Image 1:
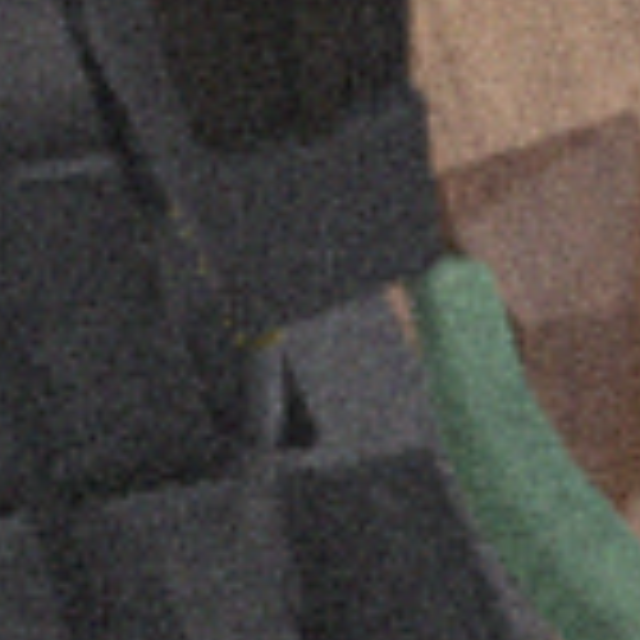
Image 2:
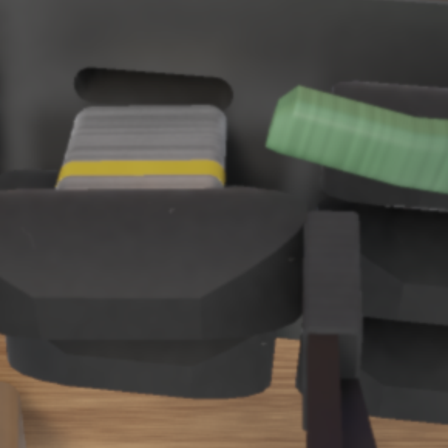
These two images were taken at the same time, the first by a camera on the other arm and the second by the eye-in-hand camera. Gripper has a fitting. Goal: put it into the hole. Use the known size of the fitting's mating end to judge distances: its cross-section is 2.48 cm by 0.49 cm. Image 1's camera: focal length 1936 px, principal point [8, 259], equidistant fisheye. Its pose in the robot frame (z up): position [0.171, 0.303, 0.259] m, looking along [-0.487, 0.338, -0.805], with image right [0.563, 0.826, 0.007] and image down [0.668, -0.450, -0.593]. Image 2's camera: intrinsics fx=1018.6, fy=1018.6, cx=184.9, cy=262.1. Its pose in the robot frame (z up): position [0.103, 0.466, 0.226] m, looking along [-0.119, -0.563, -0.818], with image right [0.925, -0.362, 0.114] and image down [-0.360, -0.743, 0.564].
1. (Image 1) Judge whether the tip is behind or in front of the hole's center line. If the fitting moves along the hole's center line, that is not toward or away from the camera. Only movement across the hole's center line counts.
In front

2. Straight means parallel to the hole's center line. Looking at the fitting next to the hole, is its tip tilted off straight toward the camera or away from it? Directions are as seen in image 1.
Its tip is tilted off away from the camera.

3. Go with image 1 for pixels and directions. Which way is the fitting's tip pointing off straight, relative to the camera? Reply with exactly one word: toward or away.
away

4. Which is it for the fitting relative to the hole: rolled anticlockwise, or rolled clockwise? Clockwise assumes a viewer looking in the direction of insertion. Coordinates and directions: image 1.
Anticlockwise

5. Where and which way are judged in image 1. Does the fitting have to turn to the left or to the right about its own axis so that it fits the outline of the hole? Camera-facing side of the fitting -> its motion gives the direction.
Left

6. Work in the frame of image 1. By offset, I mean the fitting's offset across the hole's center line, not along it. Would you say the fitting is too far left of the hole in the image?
Yes

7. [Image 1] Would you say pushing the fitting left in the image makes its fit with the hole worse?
Yes

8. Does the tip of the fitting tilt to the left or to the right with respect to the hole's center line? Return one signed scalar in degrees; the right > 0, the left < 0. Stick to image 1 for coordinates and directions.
2

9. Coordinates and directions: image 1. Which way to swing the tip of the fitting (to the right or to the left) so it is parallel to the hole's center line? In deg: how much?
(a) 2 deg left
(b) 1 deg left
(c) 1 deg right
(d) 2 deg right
a

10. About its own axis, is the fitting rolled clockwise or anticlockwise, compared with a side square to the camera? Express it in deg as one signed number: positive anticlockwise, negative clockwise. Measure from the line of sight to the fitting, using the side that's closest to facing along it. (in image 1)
19

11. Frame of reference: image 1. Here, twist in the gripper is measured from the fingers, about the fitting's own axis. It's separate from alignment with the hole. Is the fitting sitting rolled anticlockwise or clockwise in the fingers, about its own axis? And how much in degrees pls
1 deg clockwise
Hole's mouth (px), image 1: [266, 371]
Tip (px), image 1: [226, 371]
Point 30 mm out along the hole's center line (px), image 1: [281, 164]
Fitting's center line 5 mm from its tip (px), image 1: [226, 342]
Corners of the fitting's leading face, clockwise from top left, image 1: [175, 307], [212, 297], [282, 440], [242, 451]
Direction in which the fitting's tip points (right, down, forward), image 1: [0.09, 0.71, 0.70]
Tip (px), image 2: [151, 118]
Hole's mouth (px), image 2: [153, 90]
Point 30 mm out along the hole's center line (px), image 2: [123, 180]
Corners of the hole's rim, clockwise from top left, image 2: [74, 65], [233, 78], [230, 114], [75, 101]
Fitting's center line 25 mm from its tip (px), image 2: [137, 205]
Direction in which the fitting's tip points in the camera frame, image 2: [0.06, -0.61, 0.79]
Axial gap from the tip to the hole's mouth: 0.8 mm
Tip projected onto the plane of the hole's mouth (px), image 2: [152, 116]
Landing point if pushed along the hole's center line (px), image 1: [226, 377]
